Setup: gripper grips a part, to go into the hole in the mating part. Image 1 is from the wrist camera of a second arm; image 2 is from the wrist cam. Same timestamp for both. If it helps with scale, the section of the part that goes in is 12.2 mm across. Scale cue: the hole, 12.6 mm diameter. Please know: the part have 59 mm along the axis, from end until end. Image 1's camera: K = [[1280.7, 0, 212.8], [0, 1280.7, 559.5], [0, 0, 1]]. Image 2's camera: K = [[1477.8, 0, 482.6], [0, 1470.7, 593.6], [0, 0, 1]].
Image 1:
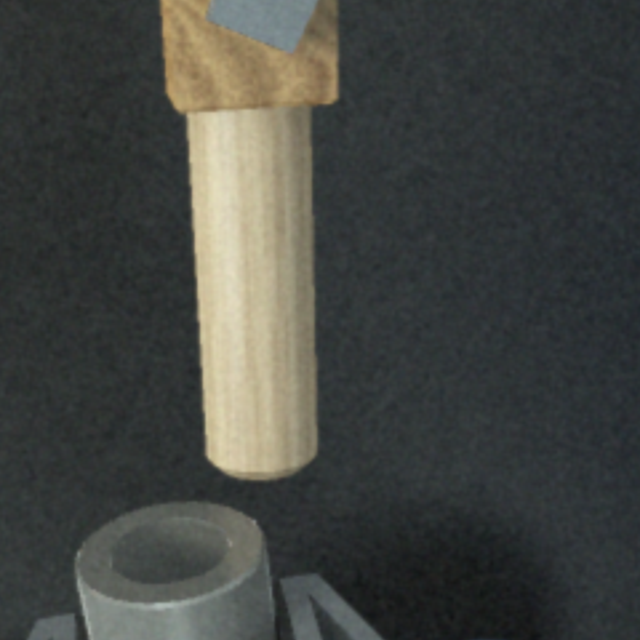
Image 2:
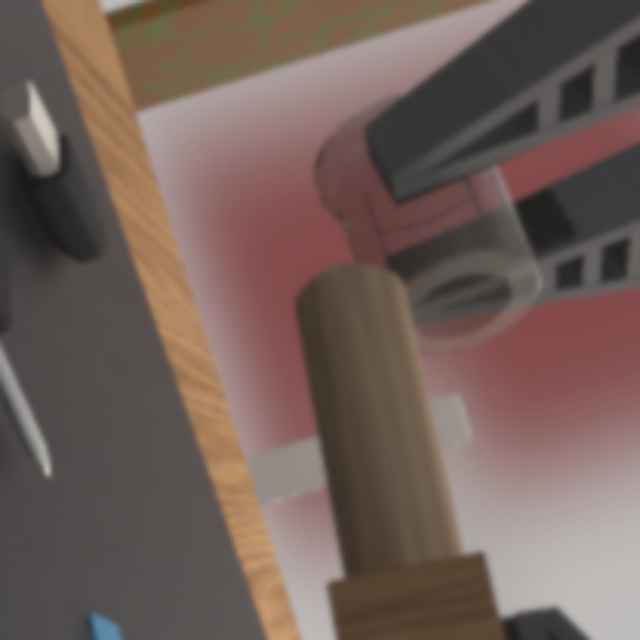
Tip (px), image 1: [262, 463]
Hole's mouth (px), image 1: [169, 549]
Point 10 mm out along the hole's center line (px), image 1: [155, 465]
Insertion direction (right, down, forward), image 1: [0.12, 0.83, 0.54]
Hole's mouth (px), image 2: [461, 307]
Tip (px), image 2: [348, 291]
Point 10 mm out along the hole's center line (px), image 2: [488, 377]
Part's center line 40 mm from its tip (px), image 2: [413, 612]
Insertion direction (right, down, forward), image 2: [-0.31, -0.88, 0.35]
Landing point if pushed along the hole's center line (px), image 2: [345, 282]
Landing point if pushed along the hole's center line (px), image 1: [263, 472]
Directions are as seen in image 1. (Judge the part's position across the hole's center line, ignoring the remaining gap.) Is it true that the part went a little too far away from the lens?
Yes
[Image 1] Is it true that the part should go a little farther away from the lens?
No
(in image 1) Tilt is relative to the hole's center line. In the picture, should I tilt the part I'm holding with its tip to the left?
No
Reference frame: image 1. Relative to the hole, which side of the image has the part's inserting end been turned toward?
Left
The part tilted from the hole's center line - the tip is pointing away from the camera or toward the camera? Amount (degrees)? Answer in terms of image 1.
Toward, 7°
